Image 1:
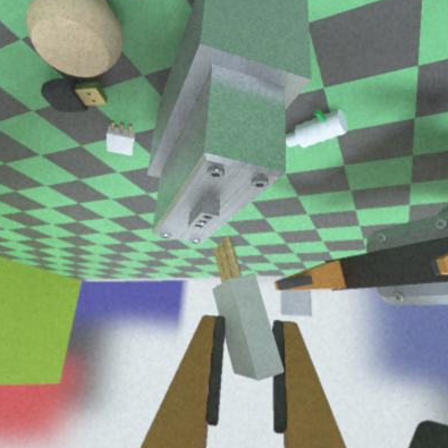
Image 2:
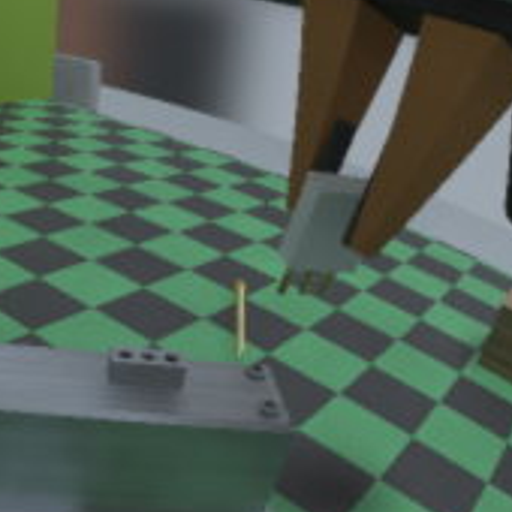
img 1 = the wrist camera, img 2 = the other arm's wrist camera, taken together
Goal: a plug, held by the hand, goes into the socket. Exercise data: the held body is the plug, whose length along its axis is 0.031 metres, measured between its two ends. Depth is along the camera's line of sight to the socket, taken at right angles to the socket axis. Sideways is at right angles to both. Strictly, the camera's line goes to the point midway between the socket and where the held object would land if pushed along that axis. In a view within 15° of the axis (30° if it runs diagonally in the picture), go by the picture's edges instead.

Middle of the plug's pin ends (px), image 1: x=221, y=243
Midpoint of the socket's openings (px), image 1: x=202, y=222
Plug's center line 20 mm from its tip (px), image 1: x=243, y=325
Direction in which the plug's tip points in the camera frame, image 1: [-0.25, -0.92, 0.30]
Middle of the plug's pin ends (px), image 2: x=301, y=292
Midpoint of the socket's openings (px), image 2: x=148, y=356
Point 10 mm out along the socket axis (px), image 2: x=156, y=316
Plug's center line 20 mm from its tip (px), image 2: x=333, y=225
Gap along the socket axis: 17.0 mm
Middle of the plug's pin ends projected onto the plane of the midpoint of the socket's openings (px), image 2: x=282, y=357
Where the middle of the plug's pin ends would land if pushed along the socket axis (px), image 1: x=225, y=182
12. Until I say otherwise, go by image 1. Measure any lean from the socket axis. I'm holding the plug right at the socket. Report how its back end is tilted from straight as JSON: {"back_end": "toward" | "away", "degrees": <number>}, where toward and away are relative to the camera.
{"back_end": "away", "degrees": 6}
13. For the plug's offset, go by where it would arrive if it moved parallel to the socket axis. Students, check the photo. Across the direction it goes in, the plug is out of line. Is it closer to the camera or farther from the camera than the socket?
Closer
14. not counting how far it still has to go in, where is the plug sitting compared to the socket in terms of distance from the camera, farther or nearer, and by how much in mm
nearer, 32.2 mm
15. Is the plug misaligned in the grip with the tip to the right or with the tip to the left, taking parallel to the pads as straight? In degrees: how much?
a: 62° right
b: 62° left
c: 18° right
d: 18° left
d
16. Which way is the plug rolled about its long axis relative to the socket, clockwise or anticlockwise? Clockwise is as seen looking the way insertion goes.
Anticlockwise
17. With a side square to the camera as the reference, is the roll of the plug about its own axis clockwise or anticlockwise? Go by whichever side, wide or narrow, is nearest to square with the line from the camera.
Clockwise
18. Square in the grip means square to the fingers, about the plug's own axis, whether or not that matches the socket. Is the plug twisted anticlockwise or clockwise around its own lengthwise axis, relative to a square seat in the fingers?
Clockwise
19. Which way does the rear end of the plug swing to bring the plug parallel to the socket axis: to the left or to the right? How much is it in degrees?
19° left
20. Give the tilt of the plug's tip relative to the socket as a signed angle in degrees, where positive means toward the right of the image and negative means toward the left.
-19°
